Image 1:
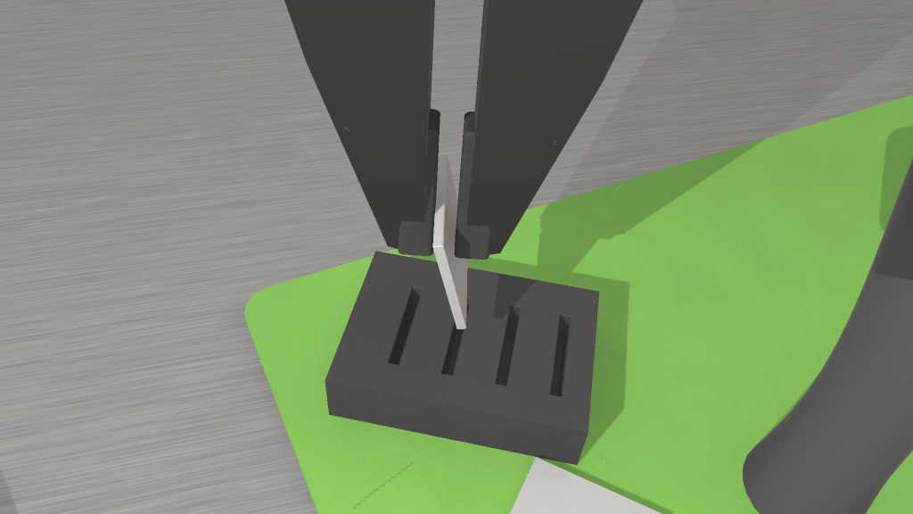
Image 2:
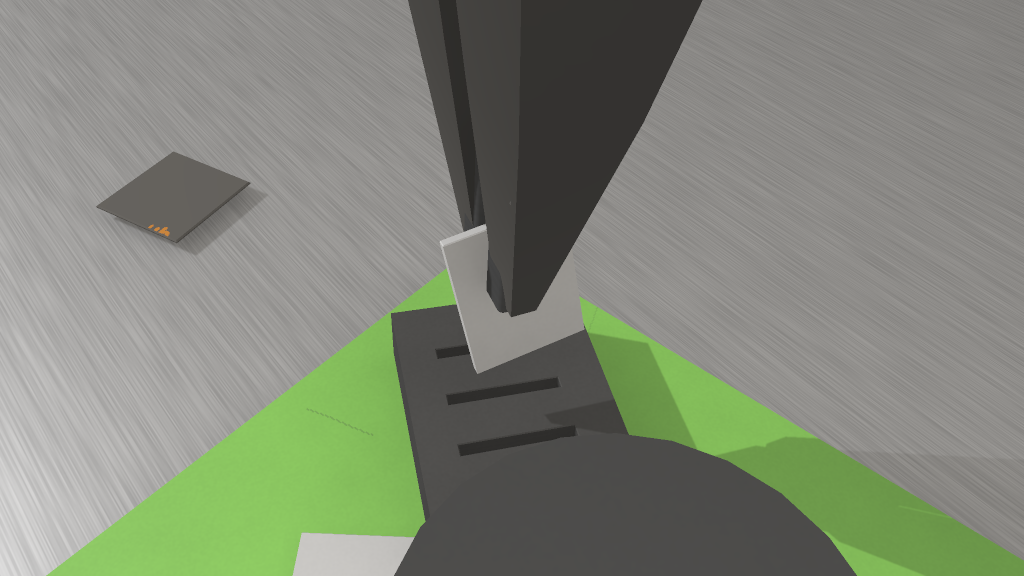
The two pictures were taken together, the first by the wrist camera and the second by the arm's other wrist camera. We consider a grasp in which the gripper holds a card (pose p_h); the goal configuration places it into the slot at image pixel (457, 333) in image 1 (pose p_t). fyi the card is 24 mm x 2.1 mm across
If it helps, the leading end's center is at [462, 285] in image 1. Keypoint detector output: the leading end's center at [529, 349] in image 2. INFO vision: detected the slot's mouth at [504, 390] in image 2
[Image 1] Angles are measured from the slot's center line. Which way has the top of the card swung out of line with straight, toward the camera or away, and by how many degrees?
Toward the camera, 10°
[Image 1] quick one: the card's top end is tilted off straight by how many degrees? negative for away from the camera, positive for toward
+10°
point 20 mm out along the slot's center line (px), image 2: [509, 327]
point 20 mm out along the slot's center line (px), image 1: [462, 277]
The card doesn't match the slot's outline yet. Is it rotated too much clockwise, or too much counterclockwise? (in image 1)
It's rotated too much counterclockwise.
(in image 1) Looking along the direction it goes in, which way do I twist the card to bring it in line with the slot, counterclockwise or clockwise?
Twist it 9° clockwise.
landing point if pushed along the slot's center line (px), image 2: [525, 385]
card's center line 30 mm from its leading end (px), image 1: [441, 204]
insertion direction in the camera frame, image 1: [-0.06, 0.70, 0.71]
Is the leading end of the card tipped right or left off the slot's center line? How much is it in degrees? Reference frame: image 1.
right, 11°
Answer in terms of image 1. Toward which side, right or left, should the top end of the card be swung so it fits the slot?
right
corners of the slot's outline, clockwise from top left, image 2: [446, 394], [557, 376], [561, 386], [448, 404]
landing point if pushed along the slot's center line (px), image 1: [459, 318]
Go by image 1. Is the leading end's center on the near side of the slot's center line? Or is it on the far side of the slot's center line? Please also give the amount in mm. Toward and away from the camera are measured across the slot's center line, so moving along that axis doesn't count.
far side, 4.8 mm
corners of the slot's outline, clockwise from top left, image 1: [461, 295], [471, 297], [452, 374], [441, 372]
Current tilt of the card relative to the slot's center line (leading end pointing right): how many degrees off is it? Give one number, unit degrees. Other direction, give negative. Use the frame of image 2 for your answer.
13
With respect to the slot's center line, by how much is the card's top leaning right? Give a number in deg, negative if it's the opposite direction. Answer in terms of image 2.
-13
